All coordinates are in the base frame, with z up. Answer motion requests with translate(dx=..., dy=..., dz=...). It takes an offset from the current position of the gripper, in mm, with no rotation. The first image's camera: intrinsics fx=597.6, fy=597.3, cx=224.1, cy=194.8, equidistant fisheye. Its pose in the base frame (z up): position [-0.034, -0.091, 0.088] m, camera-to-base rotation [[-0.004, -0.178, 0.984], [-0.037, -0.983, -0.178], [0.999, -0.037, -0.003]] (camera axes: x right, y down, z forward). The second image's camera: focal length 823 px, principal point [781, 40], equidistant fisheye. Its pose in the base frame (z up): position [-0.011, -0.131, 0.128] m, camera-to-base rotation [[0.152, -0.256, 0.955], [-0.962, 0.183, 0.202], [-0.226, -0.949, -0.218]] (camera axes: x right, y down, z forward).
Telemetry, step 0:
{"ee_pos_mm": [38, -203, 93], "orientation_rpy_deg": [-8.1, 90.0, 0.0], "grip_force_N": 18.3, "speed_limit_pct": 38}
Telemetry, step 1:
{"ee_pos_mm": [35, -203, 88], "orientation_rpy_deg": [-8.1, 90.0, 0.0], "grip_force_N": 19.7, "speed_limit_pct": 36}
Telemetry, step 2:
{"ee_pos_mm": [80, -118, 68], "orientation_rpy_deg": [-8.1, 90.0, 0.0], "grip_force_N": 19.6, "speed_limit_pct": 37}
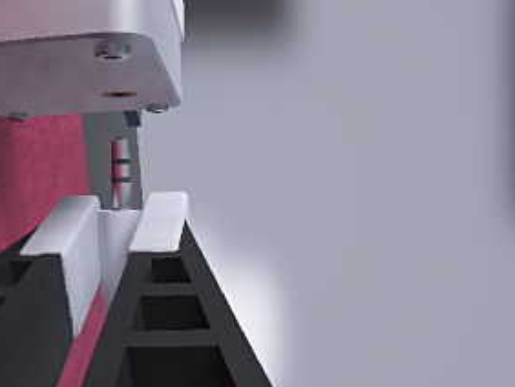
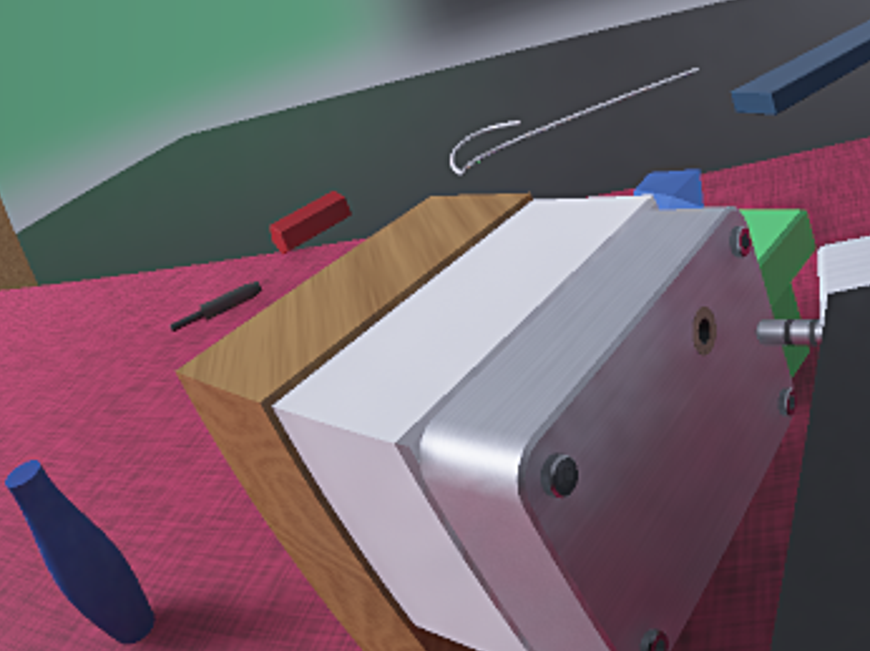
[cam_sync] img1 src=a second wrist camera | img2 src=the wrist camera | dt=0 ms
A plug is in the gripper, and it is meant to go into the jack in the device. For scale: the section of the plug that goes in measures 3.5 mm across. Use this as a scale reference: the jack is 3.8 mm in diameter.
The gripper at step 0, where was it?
[38, -203, 93]
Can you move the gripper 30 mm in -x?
translate(dx=-30, dy=0, dz=0)
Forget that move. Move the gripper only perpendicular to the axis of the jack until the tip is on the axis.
translate(dx=0, dy=0, dz=0)
